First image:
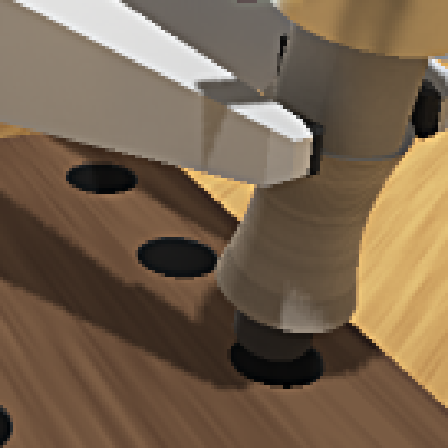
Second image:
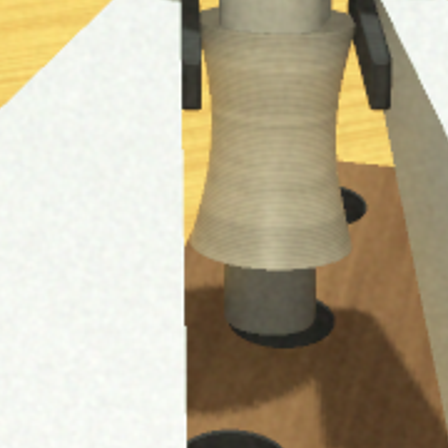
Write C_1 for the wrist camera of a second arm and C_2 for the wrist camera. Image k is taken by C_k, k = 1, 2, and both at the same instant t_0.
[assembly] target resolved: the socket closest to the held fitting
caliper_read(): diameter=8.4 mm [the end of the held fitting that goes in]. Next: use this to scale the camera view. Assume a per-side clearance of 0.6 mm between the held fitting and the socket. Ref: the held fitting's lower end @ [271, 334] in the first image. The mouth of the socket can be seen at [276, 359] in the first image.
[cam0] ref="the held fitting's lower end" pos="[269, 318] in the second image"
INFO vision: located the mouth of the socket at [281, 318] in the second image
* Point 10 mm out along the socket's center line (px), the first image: [286, 277]
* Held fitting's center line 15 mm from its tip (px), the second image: [272, 157]
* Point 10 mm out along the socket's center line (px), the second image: [283, 221]
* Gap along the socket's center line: 1.4 mm
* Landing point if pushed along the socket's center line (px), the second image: [269, 332]
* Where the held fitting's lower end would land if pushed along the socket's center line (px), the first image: [269, 345]
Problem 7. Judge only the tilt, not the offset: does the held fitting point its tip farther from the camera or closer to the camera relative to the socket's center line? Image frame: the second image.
Closer
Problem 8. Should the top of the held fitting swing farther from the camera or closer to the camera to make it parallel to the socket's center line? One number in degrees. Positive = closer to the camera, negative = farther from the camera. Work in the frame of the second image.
+11
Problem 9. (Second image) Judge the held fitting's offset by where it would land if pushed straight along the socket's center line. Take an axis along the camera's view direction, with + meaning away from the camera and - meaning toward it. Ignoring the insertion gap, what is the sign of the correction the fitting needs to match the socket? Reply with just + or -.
+
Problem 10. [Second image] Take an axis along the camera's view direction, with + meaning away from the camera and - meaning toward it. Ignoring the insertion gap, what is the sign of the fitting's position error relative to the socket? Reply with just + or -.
-
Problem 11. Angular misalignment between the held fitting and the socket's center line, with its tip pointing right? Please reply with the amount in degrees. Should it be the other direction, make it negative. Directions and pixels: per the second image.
0
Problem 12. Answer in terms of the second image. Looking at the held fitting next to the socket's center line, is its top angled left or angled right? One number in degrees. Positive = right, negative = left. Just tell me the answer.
0
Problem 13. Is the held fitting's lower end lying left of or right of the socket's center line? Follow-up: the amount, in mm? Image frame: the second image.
1.1 mm left
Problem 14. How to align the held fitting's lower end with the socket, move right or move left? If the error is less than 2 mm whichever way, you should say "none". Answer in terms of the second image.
none
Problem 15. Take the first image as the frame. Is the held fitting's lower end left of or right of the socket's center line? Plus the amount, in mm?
0.9 mm left
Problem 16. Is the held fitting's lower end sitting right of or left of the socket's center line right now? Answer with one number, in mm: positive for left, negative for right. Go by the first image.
+0.9
